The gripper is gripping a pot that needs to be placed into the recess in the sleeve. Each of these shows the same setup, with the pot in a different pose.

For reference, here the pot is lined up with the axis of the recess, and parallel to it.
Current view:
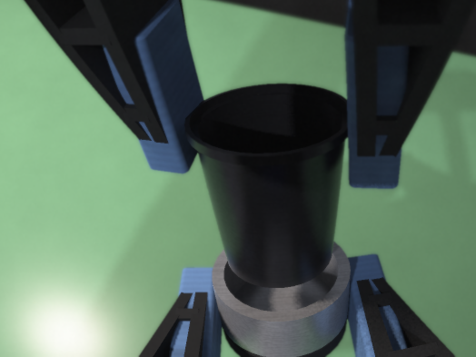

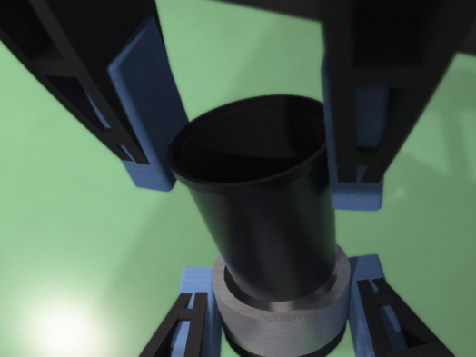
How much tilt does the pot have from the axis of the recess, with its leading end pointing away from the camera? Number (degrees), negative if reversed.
+2

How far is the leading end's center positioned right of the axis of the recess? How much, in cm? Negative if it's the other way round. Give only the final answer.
+0.09

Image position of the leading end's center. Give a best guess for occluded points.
(283, 261)

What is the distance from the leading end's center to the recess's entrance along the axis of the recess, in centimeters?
0.48 cm

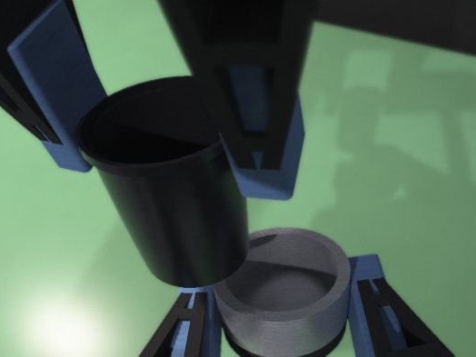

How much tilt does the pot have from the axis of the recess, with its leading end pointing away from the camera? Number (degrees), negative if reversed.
+6

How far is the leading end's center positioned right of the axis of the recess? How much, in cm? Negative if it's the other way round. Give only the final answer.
-2.02

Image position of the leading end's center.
(196, 246)

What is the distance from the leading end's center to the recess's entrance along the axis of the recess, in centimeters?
1.08 cm
